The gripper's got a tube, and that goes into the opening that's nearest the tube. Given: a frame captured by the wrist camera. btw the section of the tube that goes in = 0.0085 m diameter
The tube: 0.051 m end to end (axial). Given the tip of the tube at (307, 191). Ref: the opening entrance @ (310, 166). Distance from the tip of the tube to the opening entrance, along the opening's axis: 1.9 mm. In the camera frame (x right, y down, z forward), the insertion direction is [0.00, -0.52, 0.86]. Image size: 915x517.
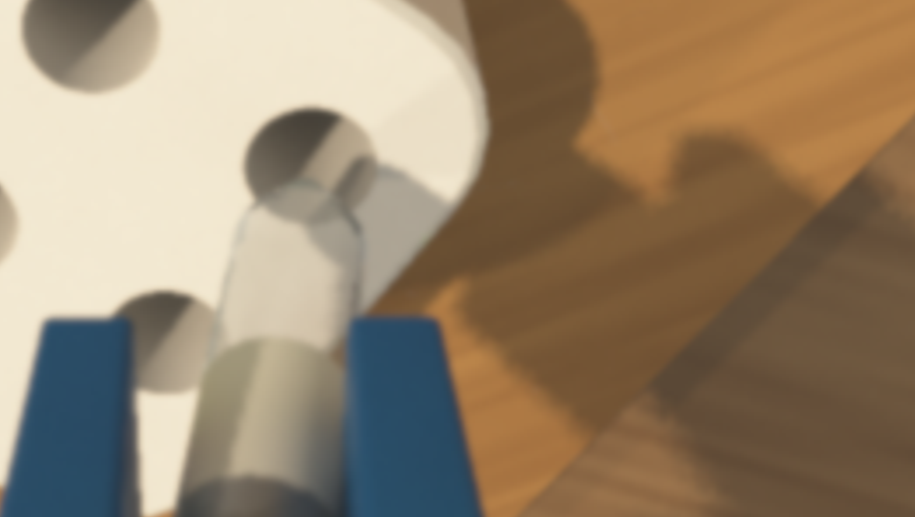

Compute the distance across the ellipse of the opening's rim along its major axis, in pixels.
135
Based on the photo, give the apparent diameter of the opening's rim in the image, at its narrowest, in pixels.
117
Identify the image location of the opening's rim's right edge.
(377, 162)
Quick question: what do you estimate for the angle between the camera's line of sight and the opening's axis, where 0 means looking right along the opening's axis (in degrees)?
29
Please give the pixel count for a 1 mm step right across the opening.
15.0
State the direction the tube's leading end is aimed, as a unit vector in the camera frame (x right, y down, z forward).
[0.10, -0.49, 0.87]
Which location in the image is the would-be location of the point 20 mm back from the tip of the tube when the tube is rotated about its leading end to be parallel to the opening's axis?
(317, 365)
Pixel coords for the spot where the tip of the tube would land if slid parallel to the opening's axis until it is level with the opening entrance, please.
(306, 177)
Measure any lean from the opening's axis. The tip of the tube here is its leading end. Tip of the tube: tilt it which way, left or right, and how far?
6° to the left
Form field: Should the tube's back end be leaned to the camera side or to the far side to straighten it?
The back end should be leaned 2° to the far side.
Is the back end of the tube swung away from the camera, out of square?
No
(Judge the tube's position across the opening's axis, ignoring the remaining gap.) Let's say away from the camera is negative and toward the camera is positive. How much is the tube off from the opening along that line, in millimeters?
-0.8 mm
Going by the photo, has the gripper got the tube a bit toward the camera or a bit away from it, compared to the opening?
A bit away from the camera, 0.8 mm.
